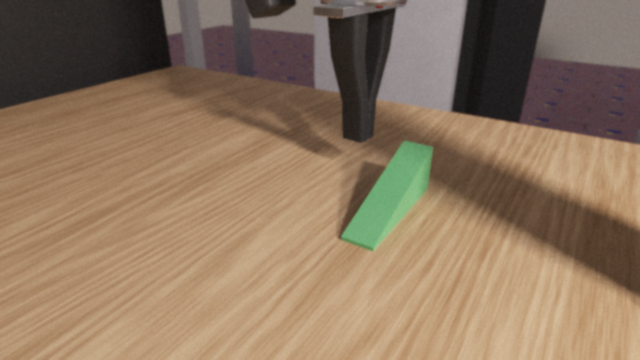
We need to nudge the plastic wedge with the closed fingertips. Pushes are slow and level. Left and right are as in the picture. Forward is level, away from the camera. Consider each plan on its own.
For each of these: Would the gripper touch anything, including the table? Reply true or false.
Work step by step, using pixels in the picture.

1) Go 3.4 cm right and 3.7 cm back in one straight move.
Path of the gripper's tip: (357, 136) to (407, 155)
Height above the table: 2.9 cm to 2.9 cm
After 3.2 cm, a finger hits the plastic wedge at (404, 140).
Answer: true

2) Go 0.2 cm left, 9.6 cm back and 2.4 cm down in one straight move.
Path of the gripper's tip: (357, 136) to (365, 226)
Height above the table: 2.9 cm to 0.5 cm
After 6.1 cm, a finger hits the plastic wedge at (380, 177).
Answer: true
